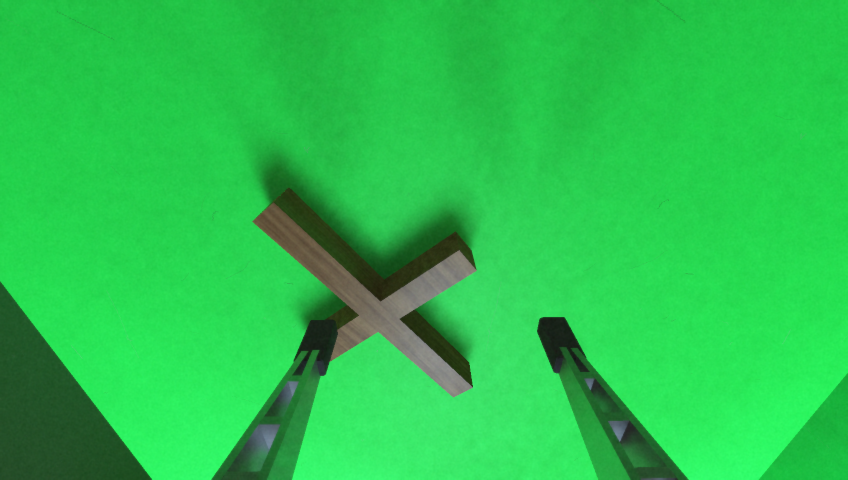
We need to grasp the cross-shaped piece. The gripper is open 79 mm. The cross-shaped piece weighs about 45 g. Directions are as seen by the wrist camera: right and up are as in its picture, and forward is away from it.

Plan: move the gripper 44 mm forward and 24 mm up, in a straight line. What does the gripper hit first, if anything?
The cross-shaped piece

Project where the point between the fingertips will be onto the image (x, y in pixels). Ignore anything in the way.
(433, 258)
